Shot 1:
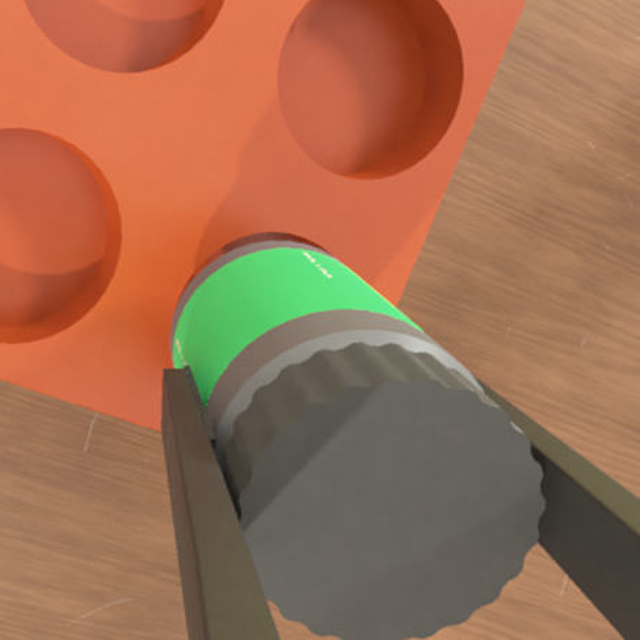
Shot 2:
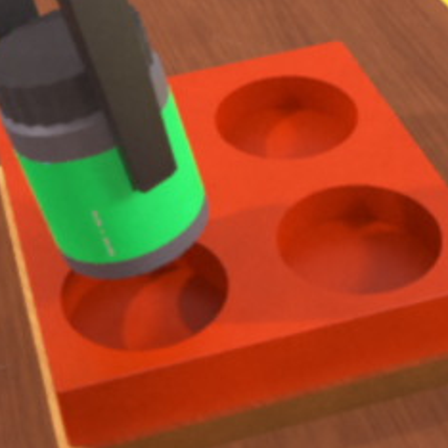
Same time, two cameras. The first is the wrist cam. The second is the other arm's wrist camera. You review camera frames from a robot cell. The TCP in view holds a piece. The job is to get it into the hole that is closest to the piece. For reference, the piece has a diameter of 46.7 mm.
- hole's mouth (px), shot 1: (267, 331)
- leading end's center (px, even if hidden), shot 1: (268, 334)
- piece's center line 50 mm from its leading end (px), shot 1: (348, 455)
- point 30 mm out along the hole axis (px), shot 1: (328, 370)
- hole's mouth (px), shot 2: (144, 288)
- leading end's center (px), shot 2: (136, 231)
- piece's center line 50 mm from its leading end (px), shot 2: (81, 92)
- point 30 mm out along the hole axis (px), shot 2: (133, 214)
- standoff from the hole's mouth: 15.8 mm
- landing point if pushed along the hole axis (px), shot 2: (141, 269)
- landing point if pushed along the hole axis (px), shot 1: (240, 316)

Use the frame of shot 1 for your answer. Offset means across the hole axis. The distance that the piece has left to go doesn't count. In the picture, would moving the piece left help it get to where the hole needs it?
No

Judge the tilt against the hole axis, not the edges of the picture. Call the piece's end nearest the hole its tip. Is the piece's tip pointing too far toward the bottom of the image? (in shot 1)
No

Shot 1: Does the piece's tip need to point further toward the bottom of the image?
Yes

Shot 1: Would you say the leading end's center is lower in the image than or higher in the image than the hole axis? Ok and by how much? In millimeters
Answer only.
higher, 4.3 mm

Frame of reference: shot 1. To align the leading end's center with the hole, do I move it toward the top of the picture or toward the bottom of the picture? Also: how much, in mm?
down, 4.3 mm

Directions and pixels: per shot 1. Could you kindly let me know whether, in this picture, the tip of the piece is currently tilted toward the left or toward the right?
The tip is tilted toward the right.

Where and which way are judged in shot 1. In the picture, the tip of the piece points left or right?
right
